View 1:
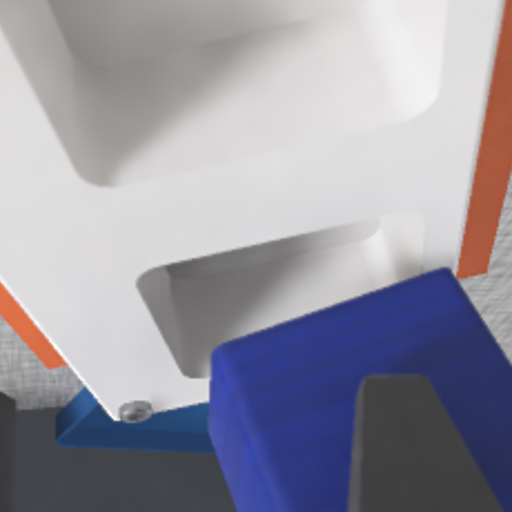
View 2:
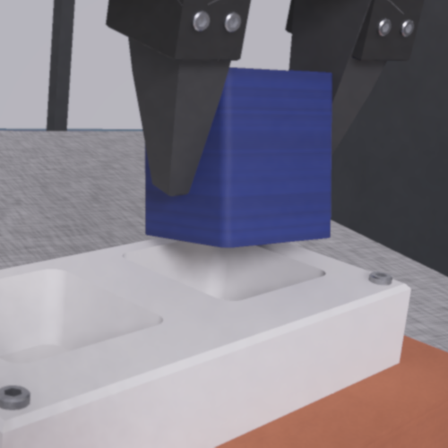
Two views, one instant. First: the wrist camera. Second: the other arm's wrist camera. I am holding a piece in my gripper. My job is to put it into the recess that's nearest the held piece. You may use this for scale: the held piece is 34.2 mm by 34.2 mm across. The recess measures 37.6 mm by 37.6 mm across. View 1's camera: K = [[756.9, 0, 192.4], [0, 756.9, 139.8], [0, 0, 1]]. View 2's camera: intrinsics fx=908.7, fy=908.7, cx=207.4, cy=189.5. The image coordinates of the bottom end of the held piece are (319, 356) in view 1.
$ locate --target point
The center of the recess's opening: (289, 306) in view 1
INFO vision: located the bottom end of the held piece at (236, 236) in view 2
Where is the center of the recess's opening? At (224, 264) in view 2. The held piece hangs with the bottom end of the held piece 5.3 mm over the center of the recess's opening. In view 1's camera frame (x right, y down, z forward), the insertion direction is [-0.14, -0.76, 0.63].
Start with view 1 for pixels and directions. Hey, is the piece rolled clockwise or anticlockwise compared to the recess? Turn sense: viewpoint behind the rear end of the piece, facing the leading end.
Clockwise
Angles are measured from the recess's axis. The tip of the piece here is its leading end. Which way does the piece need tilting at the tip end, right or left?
Right
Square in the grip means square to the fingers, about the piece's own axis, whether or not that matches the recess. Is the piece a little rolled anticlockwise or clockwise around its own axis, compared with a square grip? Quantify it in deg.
0°
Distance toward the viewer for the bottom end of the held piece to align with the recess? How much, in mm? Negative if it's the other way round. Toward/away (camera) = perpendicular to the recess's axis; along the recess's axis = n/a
6.7
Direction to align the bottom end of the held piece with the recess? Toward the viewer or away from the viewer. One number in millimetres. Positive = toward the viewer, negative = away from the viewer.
6.7
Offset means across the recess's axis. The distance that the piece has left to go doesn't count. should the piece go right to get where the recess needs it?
no
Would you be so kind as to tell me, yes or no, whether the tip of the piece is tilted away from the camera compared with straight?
No
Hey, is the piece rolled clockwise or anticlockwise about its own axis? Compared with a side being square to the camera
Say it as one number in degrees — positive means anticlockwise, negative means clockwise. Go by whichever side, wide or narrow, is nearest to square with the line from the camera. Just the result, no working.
-17
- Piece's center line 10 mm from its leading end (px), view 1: (351, 422)
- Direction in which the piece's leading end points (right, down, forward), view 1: [-0.34, -0.74, 0.58]
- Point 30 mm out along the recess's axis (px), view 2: (237, 143)
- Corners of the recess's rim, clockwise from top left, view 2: (115, 254), (220, 232), (332, 273), (230, 303)
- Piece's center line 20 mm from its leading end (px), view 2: (236, 156)
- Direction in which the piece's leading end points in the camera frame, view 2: [0.00, 1.00, 0.06]
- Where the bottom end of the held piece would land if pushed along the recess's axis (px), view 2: (234, 256)
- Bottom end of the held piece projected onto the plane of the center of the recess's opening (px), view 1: (310, 322)
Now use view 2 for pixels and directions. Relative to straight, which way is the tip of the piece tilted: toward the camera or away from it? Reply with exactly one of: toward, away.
toward
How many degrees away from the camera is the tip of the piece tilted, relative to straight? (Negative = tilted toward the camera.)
-10°
